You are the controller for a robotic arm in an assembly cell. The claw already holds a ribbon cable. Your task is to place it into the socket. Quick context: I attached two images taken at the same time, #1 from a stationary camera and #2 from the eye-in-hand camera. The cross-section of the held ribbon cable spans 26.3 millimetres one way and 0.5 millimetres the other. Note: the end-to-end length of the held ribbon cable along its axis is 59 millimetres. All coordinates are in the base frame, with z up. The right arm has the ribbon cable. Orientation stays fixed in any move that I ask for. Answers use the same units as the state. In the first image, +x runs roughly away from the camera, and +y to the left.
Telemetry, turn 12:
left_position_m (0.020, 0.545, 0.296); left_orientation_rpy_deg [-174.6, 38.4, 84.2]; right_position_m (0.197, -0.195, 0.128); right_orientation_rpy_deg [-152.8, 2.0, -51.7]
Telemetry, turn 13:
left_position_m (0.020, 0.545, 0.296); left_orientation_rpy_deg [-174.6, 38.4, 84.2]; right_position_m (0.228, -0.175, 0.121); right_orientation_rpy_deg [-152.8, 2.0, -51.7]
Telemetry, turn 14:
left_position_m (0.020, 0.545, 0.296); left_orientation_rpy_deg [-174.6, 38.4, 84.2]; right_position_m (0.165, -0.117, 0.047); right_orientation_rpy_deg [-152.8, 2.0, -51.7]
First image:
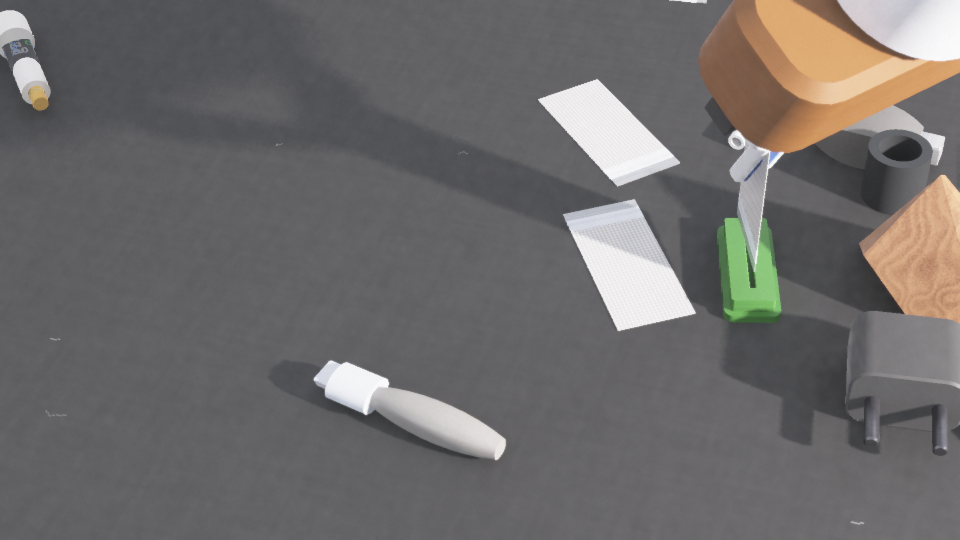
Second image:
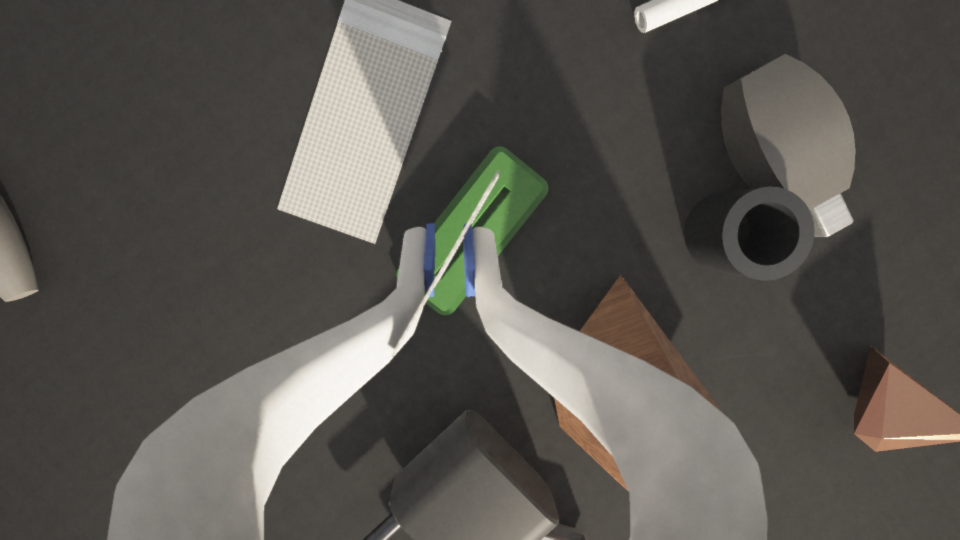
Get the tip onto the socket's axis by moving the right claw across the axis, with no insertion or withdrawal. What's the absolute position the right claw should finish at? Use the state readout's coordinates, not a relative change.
(0.164, -0.119, 0.047)
